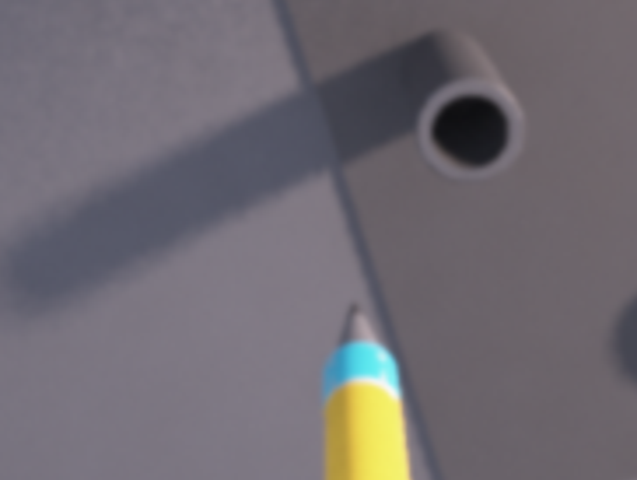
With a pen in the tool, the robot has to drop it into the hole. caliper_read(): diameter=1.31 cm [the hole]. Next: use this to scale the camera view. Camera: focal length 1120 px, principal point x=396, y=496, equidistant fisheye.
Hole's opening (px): x=470, y=132
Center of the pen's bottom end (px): x=354, y=305
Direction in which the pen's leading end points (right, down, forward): [-0.06, -0.63, 0.78]
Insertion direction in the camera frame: [-0.05, -0.55, 0.83]
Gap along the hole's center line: 24 mm
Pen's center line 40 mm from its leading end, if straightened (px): x=360, y=443
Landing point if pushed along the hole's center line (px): x=352, y=247
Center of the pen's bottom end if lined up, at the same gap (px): x=489, y=176
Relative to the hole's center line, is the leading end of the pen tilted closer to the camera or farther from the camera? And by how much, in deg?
Closer, 5 degrees
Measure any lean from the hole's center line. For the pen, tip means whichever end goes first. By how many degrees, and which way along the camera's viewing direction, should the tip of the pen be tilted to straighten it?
5° away from the camera
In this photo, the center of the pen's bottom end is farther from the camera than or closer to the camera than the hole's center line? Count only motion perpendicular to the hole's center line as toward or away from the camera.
Farther
